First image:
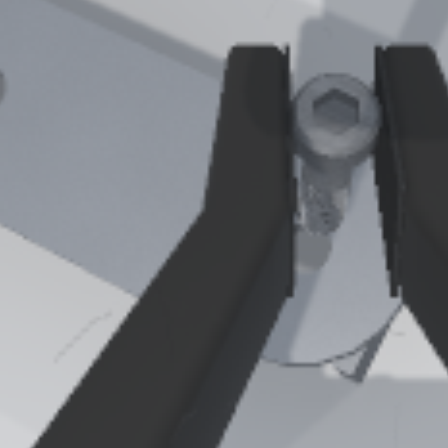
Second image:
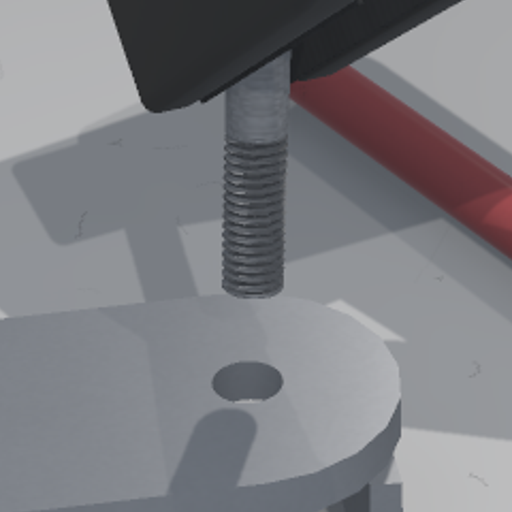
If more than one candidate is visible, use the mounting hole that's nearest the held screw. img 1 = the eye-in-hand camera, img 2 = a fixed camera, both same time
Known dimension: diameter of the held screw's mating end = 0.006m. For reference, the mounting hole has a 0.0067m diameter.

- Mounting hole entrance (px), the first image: (305, 247)
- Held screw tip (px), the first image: (320, 213)
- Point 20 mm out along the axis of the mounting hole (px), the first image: (285, 214)
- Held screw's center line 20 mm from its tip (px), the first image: (329, 154)
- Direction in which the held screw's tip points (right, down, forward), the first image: [0.00, 0.44, 0.90]
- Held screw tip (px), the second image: (252, 287)
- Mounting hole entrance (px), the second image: (247, 382)
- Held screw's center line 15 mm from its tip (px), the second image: (256, 136)
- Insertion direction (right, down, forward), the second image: [0.06, 0.84, 0.54]
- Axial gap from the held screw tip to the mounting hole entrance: 0.0082 m
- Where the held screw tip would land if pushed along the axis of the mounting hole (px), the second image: (255, 358)
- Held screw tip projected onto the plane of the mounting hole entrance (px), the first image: (327, 226)
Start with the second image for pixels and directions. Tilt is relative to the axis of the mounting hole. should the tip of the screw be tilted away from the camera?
yes
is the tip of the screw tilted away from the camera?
no
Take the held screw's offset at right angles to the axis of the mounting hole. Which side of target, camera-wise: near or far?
Far.
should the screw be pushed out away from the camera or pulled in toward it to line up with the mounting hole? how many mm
pulled in toward the camera, 3.7 mm
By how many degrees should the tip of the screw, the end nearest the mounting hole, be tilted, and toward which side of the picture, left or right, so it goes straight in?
4° to the right
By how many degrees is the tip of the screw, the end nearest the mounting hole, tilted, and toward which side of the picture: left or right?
4° to the left
